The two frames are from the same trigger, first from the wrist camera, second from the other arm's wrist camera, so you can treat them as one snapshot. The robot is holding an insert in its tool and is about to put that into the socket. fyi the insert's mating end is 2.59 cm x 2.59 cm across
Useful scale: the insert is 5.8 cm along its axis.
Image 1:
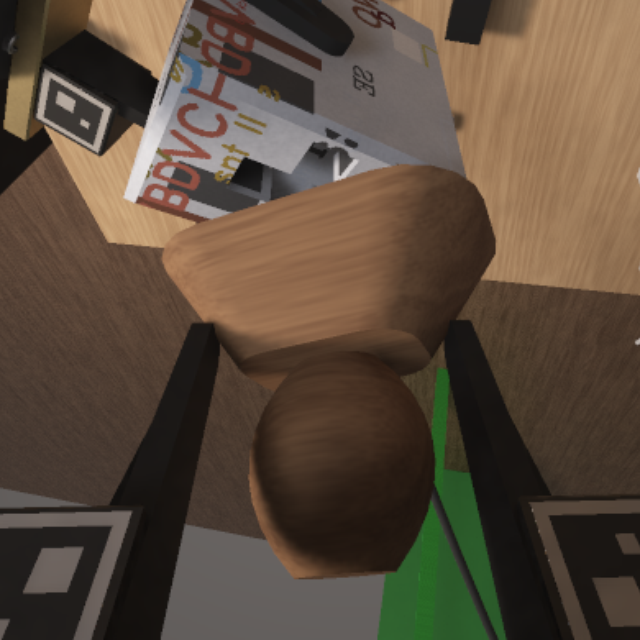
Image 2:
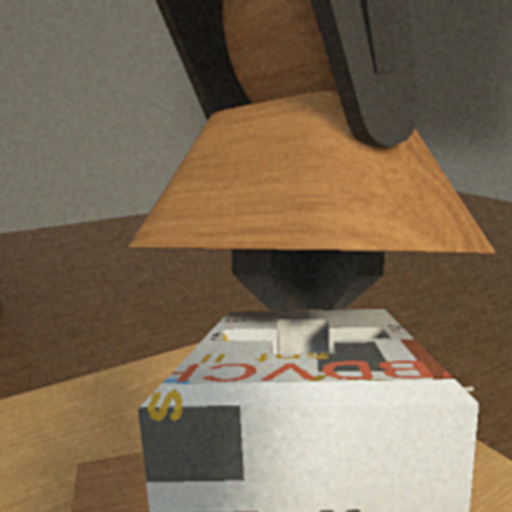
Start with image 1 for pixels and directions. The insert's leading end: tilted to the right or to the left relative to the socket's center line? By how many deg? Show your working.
Leading end at (330,221)
50 mm back along its center line: (342,506)
If it were straight, that would be at (333,504)
The difference has a component of 8.9 px to the right
At about 7.24 px/mm, that's 8.9 / 7.24 = 1.2 mm
Its back end leans asin(1.2 / 50) = 1° that way, so its leading end points to the left
=> left, 1°
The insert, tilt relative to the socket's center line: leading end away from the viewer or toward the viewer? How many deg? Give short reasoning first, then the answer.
If it were straight, the insert would be seen about 50° from end-on
It's seen about 53° from end-on
Its back end leans 53 - 50 = 3° away from the viewer, so its leading end points toward the viewer
=> toward, 3°
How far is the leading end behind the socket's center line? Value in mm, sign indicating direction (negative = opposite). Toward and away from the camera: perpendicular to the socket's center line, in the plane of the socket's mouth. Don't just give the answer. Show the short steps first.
Image 1: leading end at (330,221), socket at (301,197)
Image 2: leading end at (303,307), socket at (303,334)
Let g be the gap along the axis, d the offset away from image 1's camera, and s the offset to the right in image 1
s ≈ 5.5 mm
In image 1 it looks 4.4 mm out along the axis: 0.74 g + 0.67 d - 0.02 s = 4.4
In image 2 it looks 0.2 mm across the axis (right is positive): 0.89 d - 0.46 s = 0.2
Solving: g = 3.3 mm, d = 3.1 mm
=> 3.1
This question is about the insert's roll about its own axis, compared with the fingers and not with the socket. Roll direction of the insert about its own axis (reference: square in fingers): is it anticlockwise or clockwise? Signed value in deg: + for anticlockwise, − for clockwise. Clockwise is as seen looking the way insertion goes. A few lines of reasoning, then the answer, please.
Across its leading end, its midline runs from (298,230) to (363,212)
Square in the fingers, that would run from (294,222) to (365,220)
So it's rolled about 23° anticlockwise
=> 23
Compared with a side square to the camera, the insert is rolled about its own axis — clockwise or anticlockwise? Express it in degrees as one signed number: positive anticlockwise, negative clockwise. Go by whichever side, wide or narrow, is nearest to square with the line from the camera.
22
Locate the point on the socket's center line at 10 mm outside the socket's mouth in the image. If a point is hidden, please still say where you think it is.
(300,238)
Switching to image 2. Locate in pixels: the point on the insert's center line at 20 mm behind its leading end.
(305,182)
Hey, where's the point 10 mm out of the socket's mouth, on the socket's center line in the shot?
(301,270)
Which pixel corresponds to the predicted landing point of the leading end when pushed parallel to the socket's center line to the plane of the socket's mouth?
(304,326)
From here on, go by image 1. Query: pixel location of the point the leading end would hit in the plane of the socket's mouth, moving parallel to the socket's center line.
(330,208)
